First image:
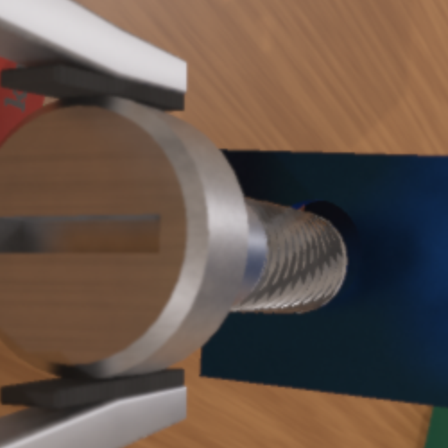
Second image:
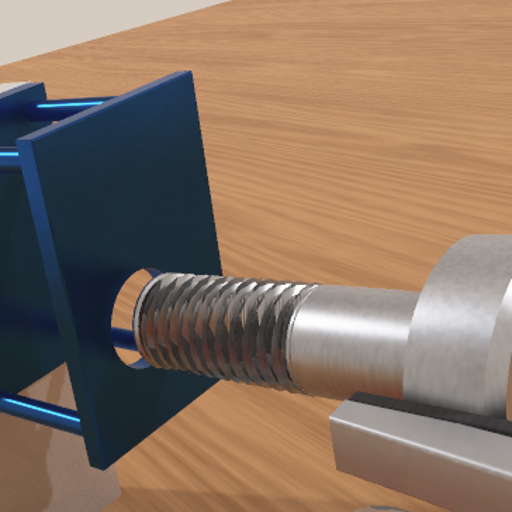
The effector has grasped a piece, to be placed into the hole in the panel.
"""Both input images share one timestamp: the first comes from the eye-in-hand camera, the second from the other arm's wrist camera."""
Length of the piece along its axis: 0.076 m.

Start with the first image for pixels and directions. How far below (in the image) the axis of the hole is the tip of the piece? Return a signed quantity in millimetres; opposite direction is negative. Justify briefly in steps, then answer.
Tip at (302, 262), hole at (313, 251)
Gap along the axis ≈ 3.0 mm
Pushed straight in, it lands at (309, 262)
Its miss has a component of 10.5 px toward the bottom of the picture
Scale that way ≈ 5.06 px/mm
Offset = 10.5 / 5.06 = 2.1 mm
Answer: 2.1
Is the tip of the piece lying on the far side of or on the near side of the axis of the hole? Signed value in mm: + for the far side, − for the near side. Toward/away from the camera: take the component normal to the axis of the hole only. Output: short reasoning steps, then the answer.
The first image: tip at (302, 262), hole at (313, 251)
The second image: tip at (163, 319), hole at (145, 318)
Let g be the gap along the axis, d the offset away from the first image's camera, and s the offset downward in the first image
s ≈ 2.1 mm
In the first image it looks 2.1 mm out along the axis: 0.45 g + 0.89 d - 0.01 s = 2.1
In the second image it looks 3.7 mm out along the axis: 0.78 g + 0.35 d + 0.52 s = 3.7
Solving: g = 2.9 mm, d = 0.9 mm
Answer: 0.9
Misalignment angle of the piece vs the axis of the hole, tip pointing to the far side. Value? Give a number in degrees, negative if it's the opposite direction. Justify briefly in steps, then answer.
Tip at (302, 262)
50 mm back along its center line: (172, 246)
If it were straight, that would be at (154, 263)
The difference has a component of 17.2 px to the near side
At about 5.48 px/mm, that's 17.2 / 5.48 = 3.1 mm
Its tail end leans asin(3.1 / 50) = 4° that way, so its tip points to the far side
Answer: 4
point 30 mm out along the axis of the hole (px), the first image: (236, 250)
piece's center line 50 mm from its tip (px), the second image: (392, 349)
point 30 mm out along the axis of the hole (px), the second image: (273, 339)
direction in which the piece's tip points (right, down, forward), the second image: [-0.63, -0.11, 0.77]
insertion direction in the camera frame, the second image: [-0.68, -0.14, 0.72]
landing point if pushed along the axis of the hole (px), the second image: (152, 318)
